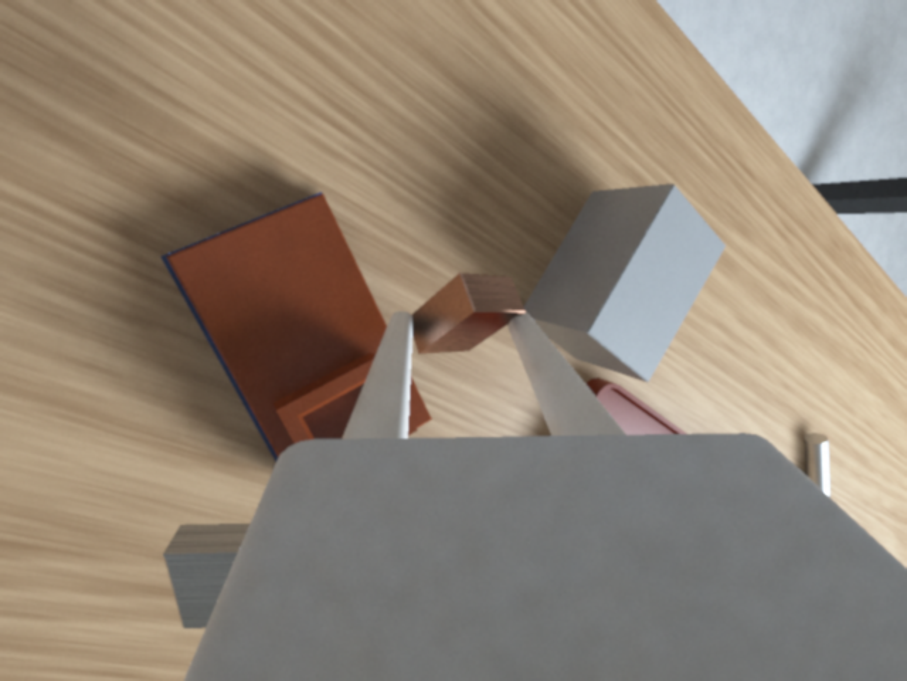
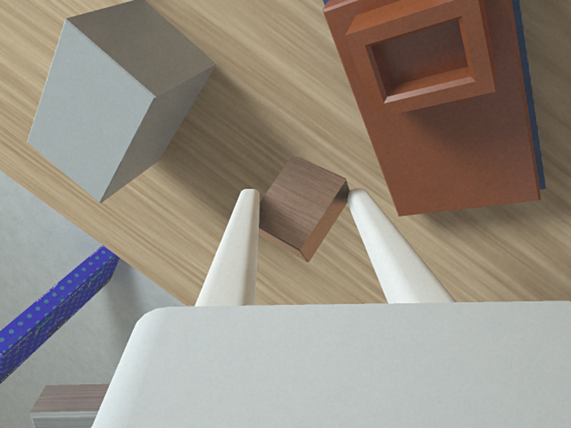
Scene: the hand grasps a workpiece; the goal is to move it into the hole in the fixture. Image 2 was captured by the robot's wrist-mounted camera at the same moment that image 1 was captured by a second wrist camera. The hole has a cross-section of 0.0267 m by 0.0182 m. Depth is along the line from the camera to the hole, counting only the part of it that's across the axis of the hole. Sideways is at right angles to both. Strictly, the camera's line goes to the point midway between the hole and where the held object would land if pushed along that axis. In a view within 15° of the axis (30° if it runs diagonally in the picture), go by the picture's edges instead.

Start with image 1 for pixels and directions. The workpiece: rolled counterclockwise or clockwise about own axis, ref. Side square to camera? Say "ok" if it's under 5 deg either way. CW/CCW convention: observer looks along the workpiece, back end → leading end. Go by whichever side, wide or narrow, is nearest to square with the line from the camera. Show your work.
Across its leading end, its midline runs from (432, 320) to (443, 351)
Square to the camera, that would run from (427, 321) to (448, 349)
So it's rolled about 26° clockwise
=> Clockwise

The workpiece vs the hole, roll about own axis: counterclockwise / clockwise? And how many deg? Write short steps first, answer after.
Across its leading end, its midline runs from (432, 320) to (443, 351)
Matched to the hole, that would run from (428, 321) to (448, 350)
So it's rolled about 21° clockwise
=> 21 deg clockwise

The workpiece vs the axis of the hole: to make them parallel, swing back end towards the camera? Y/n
Yes

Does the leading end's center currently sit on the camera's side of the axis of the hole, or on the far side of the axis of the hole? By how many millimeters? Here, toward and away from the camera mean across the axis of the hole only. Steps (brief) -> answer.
Image 1: leading end at (438, 335), hole at (350, 420)
Image 2: leading end at (323, 174), hole at (419, 63)
Let g be the gap along the axis, d the offset away from image 1's camera, and s the offset downward in image 1
s ≈ -35.5 mm
In image 1 it looks 3.3 mm out along the axis: 0.27 g + 0.9 d + 0.35 s = 3.3
In image 2 it looks 38.8 mm out along the axis: 0.42 g - 0.31 d - 0.85 s = 38.8
Solving: g = 27.4 mm, d = 9.3 mm
=> 9.3 mm to the far side
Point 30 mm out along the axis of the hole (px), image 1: (371, 438)
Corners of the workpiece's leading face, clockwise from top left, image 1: (407, 320), (455, 320), (466, 350), (418, 353)
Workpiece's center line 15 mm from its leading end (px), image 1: (468, 312)
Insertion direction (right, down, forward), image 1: [-0.37, -0.04, 0.93]
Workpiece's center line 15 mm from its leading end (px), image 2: (298, 211)
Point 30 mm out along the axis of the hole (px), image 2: (406, 111)
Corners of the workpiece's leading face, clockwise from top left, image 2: (294, 154), (345, 178), (351, 194), (302, 170)
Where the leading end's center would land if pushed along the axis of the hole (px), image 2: (341, 130)
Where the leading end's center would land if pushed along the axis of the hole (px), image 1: (410, 334)

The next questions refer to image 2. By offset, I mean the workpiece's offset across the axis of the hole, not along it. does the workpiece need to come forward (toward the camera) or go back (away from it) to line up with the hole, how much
forward, 32.5 mm

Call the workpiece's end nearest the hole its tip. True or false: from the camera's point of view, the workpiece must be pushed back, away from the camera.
False
